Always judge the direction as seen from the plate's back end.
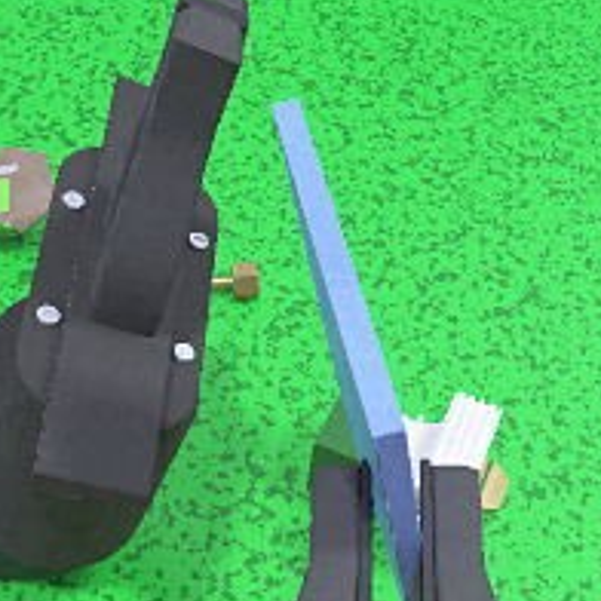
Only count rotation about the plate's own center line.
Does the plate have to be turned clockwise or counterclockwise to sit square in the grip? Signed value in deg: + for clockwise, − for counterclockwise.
5
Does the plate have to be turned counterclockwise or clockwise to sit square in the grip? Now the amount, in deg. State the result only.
Clockwise, 5 deg
